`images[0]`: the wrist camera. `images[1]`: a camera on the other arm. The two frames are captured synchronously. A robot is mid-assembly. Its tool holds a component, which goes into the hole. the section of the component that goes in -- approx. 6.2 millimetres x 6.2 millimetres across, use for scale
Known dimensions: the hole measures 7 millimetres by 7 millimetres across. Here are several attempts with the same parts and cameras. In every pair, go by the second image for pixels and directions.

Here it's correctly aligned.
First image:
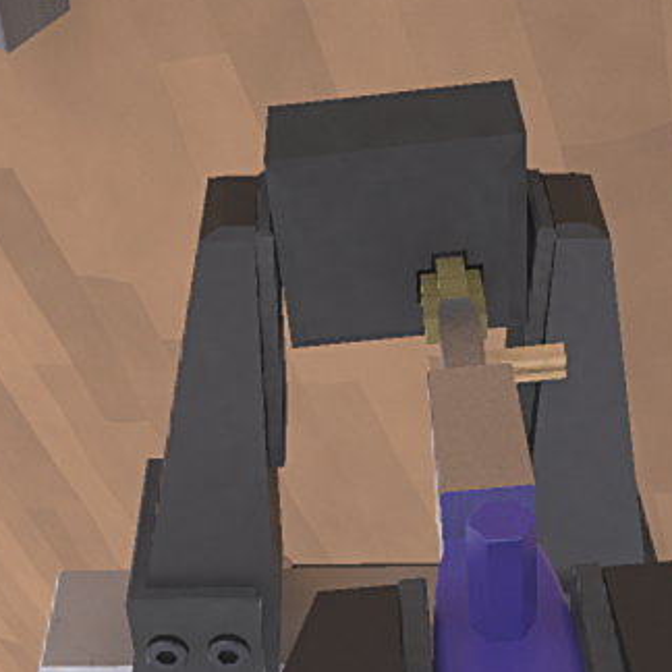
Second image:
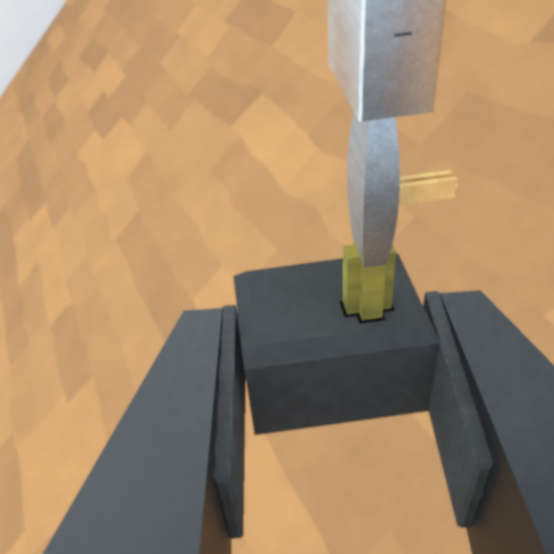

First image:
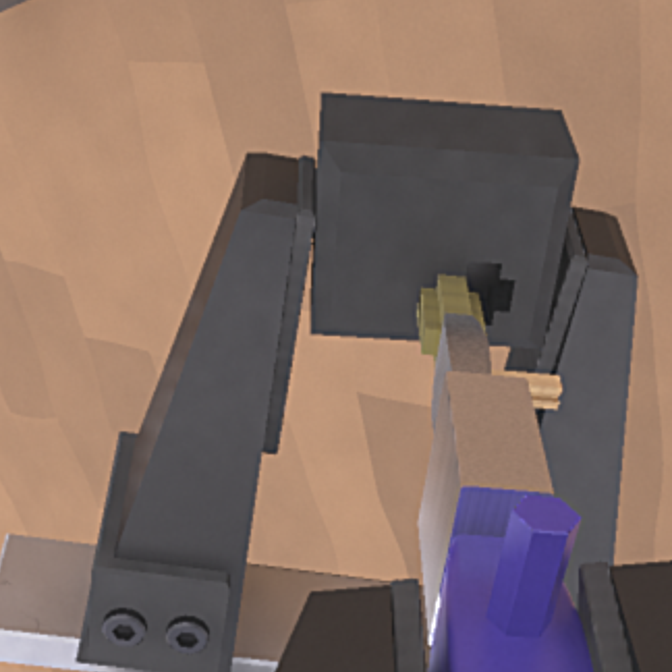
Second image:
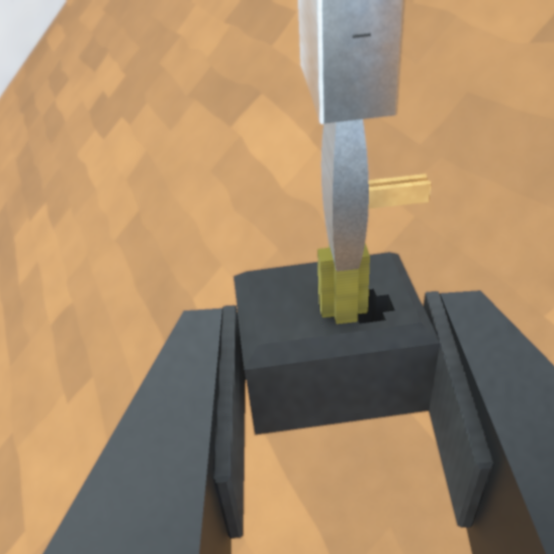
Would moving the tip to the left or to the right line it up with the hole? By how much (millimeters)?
right, 3 mm

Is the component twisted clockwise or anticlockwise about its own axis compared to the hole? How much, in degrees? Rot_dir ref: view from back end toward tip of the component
clockwise, 2 degrees

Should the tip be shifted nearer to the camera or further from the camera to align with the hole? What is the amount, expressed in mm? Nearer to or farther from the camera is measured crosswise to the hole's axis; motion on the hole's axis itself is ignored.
further, 2 mm

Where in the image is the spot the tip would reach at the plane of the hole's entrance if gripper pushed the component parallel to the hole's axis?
[342, 312]

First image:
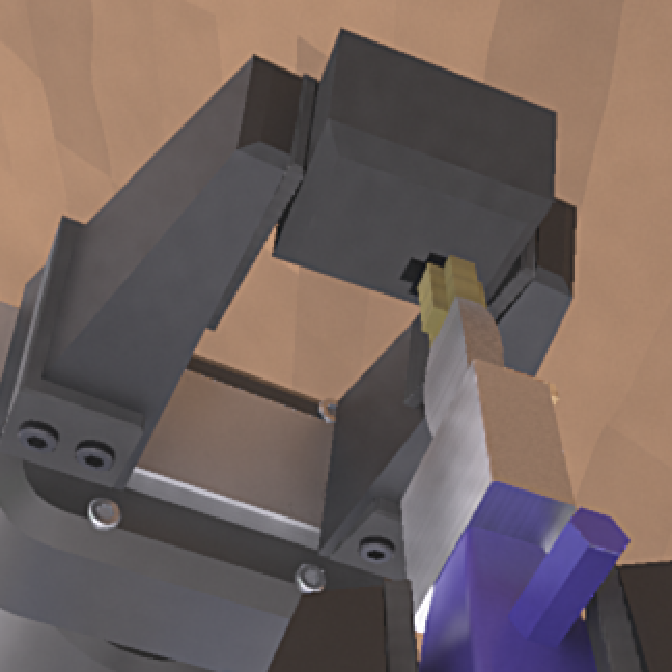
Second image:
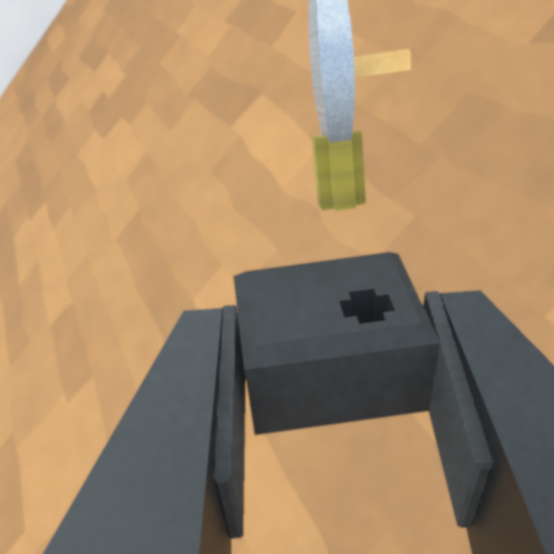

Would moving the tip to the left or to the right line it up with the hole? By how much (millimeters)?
right, 4 mm

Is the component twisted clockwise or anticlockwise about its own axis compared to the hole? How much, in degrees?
clockwise, 1 degree

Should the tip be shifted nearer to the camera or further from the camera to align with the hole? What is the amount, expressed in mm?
nearer, 9 mm

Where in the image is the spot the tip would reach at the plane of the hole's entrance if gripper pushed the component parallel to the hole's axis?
[341, 266]

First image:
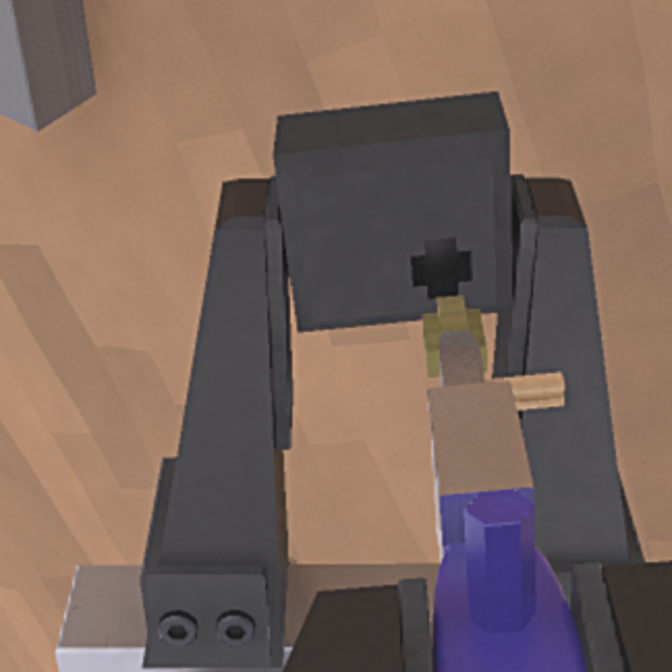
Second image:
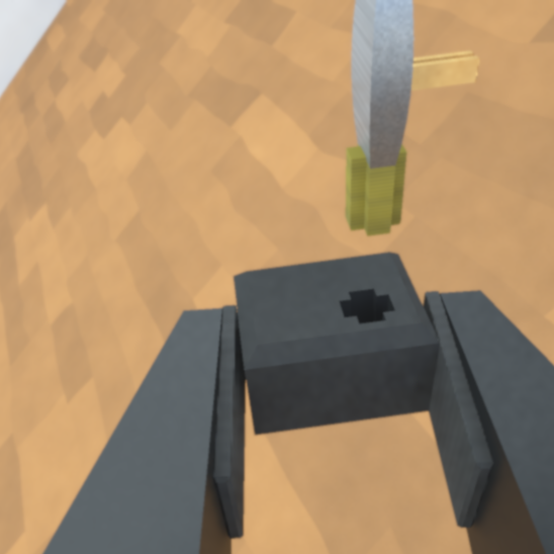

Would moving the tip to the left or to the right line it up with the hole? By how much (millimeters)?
0 mm

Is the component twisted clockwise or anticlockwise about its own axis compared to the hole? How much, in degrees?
0 degrees

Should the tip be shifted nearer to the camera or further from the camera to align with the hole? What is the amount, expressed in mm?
0 mm

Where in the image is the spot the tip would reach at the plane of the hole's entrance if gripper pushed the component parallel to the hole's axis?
[368, 307]

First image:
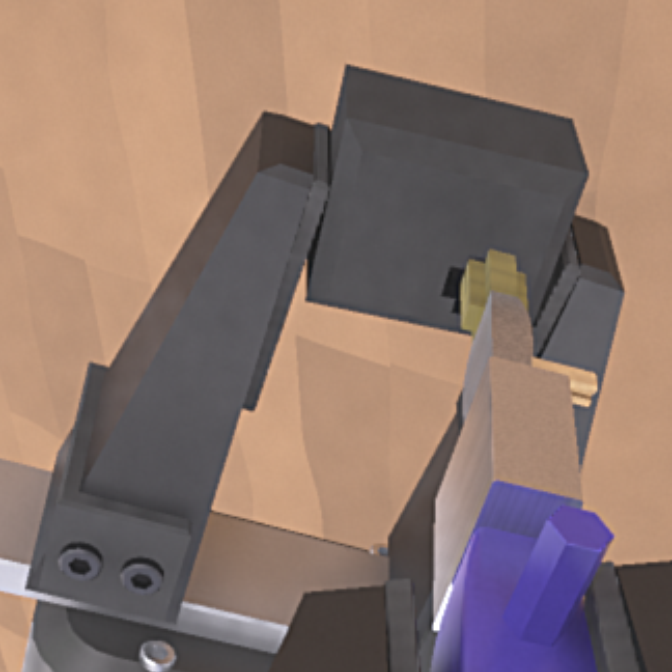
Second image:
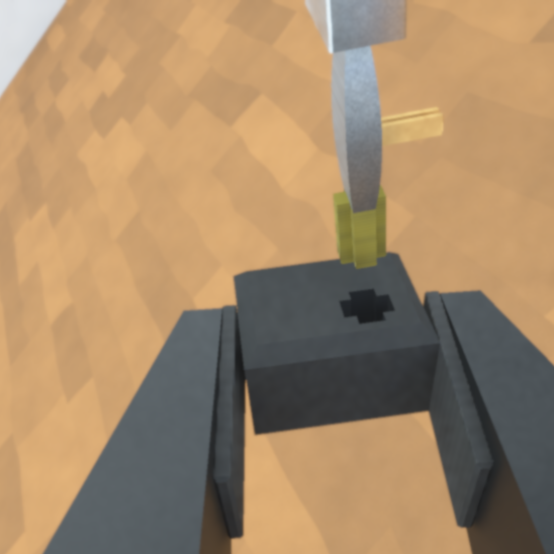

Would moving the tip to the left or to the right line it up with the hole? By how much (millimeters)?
right, 1 mm

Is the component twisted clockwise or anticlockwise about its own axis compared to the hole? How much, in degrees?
clockwise, 1 degree

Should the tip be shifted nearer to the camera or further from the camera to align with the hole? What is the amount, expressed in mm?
nearer, 4 mm

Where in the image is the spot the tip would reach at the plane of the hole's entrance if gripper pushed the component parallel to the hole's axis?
[360, 286]
